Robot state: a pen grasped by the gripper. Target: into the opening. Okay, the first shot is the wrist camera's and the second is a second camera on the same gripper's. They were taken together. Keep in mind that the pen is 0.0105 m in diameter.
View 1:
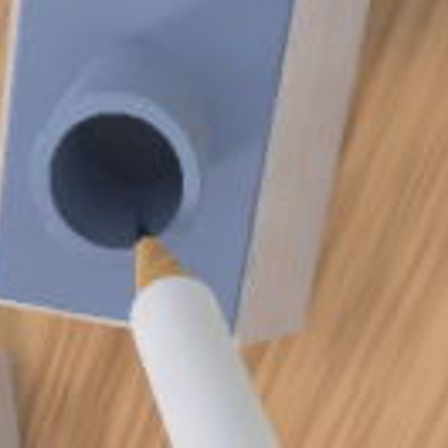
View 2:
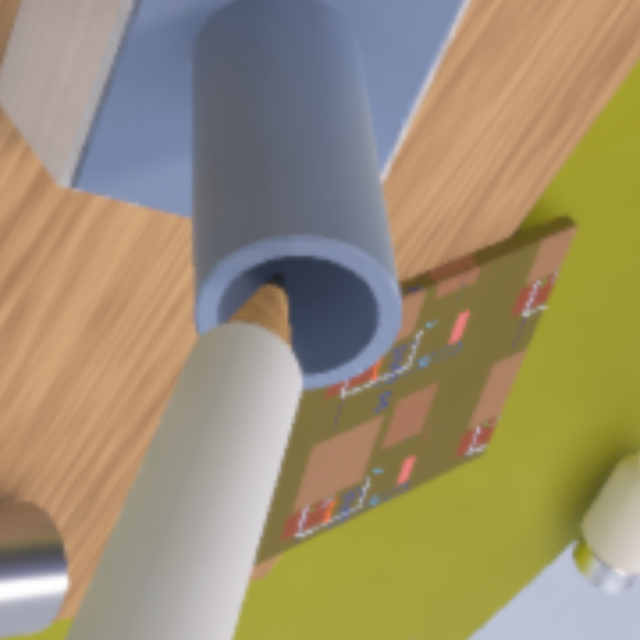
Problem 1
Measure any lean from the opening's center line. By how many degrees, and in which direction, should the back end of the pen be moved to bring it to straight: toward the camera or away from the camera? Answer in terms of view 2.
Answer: 18.7°, away from the camera

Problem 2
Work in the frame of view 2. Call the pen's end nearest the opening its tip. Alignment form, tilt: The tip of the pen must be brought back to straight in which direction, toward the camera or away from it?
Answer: The tip must be brought back 18.7° toward the camera.

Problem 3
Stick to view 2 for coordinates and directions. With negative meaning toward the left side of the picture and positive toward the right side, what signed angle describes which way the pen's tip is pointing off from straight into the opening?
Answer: +10.2°

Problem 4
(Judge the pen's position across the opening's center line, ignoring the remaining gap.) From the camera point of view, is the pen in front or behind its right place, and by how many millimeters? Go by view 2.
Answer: In front, 6 mm

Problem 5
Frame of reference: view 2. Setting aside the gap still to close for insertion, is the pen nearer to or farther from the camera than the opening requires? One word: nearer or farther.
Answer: nearer

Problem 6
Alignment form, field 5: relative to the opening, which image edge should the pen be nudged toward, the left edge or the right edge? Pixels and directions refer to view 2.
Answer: Right edge

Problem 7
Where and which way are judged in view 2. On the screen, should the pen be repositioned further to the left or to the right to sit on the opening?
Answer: It should be repositioned further to the right.

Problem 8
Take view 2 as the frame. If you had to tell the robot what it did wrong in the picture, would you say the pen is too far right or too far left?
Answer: I'd say it's too far left.
